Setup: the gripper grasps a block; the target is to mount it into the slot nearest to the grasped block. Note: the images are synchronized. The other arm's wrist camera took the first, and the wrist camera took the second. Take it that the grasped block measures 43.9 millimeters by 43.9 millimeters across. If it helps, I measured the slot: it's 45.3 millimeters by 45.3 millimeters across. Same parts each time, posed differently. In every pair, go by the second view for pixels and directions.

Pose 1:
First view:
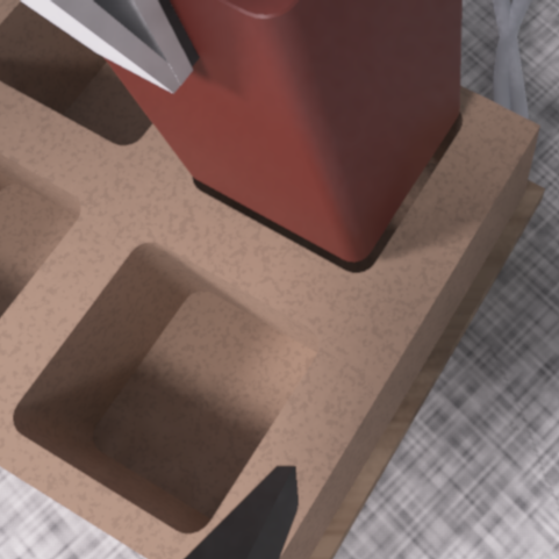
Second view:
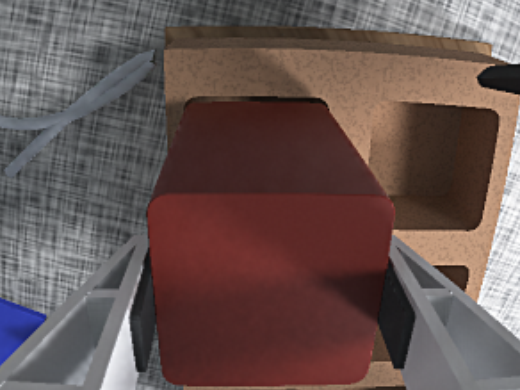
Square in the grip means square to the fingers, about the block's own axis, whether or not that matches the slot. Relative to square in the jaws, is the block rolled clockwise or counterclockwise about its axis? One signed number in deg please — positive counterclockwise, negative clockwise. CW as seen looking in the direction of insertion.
0
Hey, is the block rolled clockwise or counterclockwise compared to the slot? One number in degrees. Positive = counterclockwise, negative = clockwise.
0
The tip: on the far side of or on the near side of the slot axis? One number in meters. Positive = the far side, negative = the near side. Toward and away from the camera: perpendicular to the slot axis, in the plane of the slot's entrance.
0.0000
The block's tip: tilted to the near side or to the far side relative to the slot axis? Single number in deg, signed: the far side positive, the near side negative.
0
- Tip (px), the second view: x=256, y=170
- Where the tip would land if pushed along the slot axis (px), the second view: x=255, y=165
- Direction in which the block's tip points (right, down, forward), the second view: [0.00, -0.49, 0.87]

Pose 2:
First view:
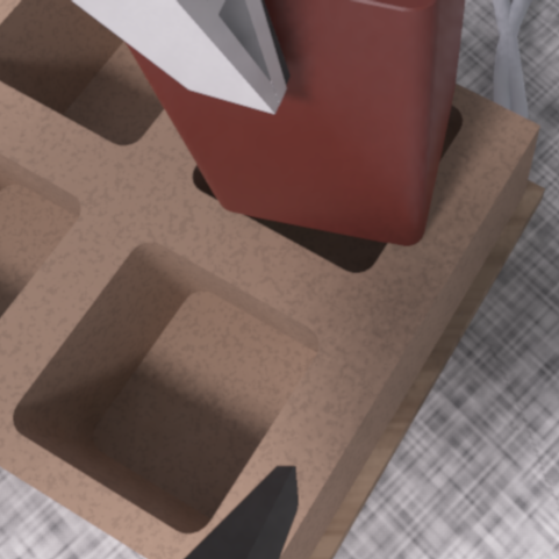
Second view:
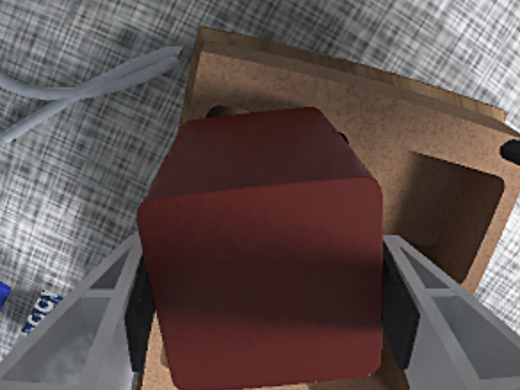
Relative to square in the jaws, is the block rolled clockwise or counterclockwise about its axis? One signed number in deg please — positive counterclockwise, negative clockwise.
7
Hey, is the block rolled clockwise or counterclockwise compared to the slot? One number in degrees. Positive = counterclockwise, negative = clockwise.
19
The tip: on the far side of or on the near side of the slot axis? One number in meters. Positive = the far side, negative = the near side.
-0.0024
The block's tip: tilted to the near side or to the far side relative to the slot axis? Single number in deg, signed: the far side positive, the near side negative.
3
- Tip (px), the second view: x=258, y=180
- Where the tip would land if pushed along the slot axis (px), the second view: x=258, y=179
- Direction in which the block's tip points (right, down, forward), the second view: [0.01, -0.43, 0.90]
